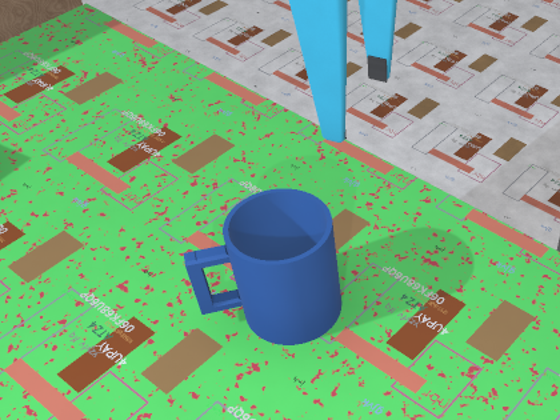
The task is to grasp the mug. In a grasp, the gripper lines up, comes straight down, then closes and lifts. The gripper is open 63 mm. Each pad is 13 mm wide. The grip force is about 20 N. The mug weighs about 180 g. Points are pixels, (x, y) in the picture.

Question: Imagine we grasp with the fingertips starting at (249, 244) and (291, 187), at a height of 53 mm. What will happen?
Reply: A finger hits the mug on the way in.
